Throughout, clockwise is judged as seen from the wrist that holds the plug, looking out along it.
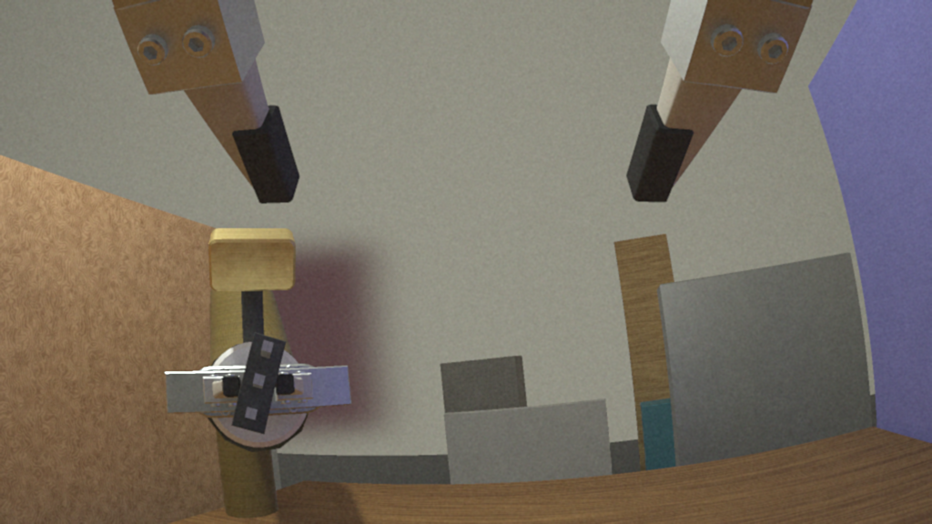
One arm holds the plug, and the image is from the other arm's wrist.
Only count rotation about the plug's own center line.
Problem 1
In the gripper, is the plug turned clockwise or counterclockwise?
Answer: Counterclockwise

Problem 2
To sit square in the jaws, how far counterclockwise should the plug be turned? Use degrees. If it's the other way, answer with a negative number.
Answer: -18
